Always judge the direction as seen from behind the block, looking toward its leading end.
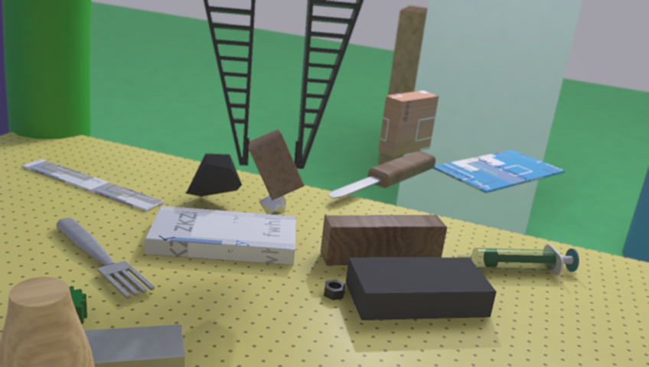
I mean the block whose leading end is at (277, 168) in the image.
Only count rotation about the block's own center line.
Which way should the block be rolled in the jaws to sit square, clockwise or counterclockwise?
counterclockwise
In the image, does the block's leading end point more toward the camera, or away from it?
toward
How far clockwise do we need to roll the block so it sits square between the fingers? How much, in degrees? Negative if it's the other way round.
-27.4
